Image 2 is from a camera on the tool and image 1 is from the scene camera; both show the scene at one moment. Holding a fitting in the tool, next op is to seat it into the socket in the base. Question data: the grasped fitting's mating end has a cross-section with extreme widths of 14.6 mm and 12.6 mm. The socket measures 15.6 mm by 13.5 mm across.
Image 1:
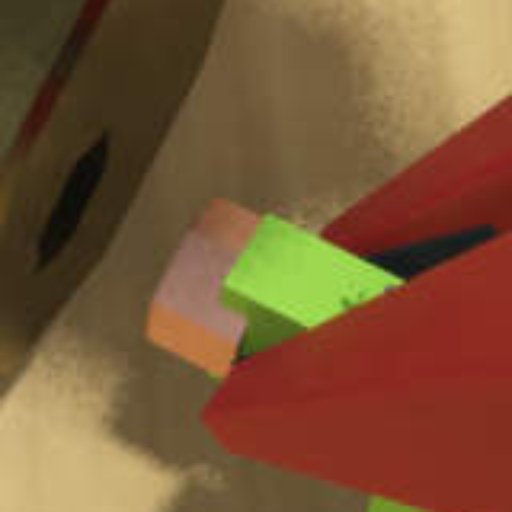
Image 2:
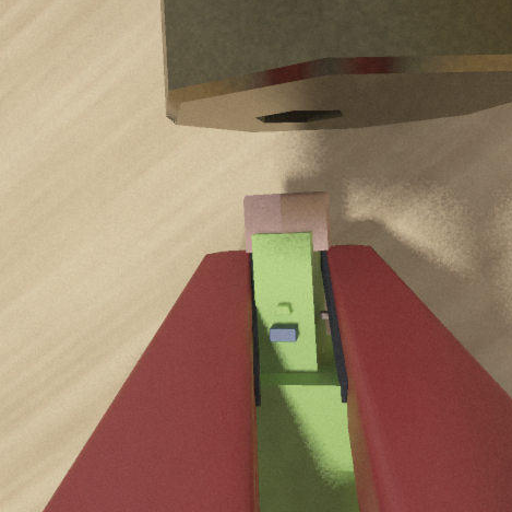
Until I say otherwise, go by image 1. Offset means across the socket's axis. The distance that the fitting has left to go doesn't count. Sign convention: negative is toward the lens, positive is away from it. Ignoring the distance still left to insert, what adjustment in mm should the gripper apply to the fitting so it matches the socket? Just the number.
3.7
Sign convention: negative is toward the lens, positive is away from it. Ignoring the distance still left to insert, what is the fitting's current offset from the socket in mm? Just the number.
-3.7
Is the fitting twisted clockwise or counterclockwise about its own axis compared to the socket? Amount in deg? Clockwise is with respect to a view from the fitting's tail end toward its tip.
2° clockwise
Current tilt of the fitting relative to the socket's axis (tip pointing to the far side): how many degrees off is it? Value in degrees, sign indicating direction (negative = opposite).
0
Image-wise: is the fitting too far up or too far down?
Too far down
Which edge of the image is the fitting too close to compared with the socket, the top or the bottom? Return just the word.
bottom
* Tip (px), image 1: (180, 266)
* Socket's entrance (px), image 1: (73, 201)
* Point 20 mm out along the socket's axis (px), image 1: (265, 299)
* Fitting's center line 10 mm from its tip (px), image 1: (277, 315)
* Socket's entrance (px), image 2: (300, 116)
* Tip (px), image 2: (286, 193)
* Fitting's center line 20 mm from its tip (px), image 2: (293, 320)
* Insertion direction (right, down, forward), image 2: [-0.05, -1.00, 0.02]
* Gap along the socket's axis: 12.3 mm
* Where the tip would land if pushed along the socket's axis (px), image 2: (282, 115)
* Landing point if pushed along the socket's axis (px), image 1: (62, 206)
